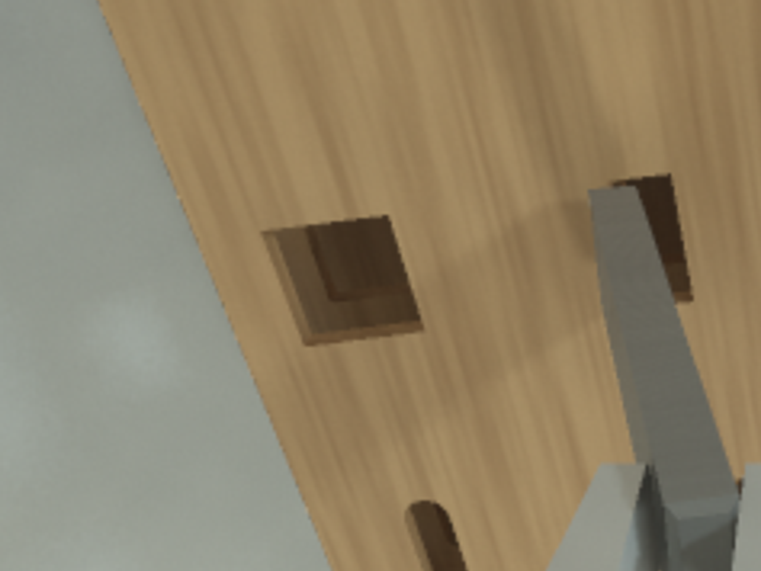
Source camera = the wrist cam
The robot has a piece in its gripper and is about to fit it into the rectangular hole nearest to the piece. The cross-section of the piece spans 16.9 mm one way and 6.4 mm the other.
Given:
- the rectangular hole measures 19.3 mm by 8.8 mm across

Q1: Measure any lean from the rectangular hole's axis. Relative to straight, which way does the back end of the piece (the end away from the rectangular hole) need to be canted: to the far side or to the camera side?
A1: Far side
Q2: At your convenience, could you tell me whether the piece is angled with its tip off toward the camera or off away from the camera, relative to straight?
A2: Away
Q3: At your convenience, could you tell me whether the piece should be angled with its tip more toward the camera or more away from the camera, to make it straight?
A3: Toward
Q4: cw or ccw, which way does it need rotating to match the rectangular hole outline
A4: ccw
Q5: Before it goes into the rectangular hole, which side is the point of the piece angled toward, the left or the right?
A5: It's angled toward the left.
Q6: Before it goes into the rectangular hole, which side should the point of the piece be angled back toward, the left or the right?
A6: It should be angled back toward the right.
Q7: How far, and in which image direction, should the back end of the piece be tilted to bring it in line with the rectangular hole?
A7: 8° to the left
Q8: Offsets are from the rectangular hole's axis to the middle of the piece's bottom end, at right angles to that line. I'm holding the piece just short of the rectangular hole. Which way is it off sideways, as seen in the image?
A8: Left.
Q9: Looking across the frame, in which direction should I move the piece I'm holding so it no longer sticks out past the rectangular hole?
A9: To the right.
